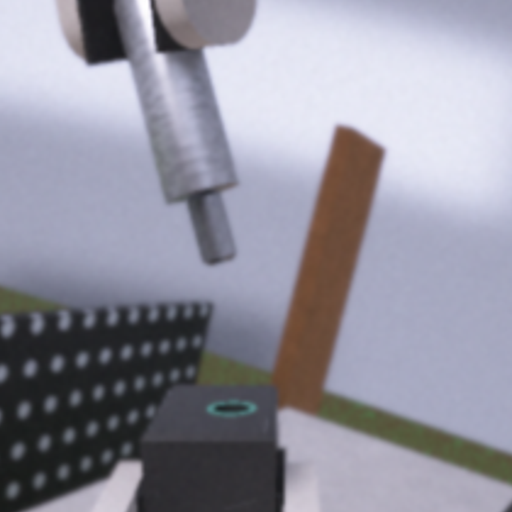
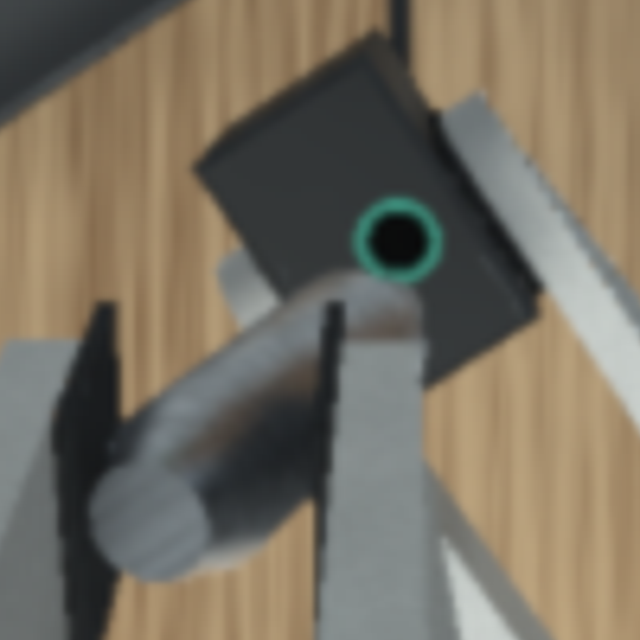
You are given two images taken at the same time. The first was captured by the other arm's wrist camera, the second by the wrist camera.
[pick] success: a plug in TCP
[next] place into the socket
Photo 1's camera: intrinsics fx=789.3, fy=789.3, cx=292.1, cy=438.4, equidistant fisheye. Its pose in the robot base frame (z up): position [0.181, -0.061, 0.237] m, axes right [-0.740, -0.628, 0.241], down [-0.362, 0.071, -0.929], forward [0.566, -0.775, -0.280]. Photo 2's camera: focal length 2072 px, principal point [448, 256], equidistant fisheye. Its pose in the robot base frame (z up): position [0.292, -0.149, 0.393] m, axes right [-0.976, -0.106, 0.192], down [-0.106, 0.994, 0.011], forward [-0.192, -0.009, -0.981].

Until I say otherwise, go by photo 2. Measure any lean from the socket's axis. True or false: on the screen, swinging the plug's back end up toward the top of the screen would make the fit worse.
False

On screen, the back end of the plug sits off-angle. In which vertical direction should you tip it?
Up

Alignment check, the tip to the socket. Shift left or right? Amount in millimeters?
0.0 mm

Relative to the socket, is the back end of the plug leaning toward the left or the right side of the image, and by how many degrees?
Toward the left side, 15.1 degrees

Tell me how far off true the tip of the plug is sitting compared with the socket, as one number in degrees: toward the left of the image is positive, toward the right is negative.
-15.1°

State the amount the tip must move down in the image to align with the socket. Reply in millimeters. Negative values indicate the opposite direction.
-1.8
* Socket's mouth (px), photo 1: [231, 408]
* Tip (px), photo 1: [221, 262]
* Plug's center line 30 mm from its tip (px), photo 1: [171, 77]
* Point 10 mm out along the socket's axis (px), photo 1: [230, 346]
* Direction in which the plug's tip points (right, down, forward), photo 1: [0.25, 0.94, 0.21]
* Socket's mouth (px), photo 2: [398, 241]
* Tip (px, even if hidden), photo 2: [392, 309]
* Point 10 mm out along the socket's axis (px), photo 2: [396, 259]
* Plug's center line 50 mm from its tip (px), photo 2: [154, 518]
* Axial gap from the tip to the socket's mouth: 23.3 mm
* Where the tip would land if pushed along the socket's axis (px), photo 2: [398, 261]
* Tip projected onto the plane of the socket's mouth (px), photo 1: [224, 411]

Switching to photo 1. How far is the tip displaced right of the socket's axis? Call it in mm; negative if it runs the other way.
-1.2

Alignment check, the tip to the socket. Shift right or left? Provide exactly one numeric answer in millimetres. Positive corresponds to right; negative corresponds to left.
1.2
